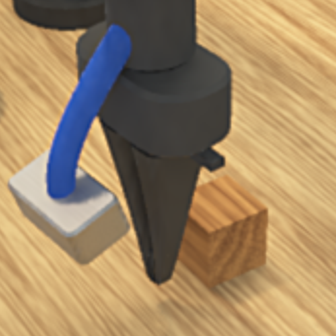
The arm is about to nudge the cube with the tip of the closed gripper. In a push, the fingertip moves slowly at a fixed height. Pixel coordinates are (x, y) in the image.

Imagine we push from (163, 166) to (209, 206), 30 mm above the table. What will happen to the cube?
It slides along with almost no turn.
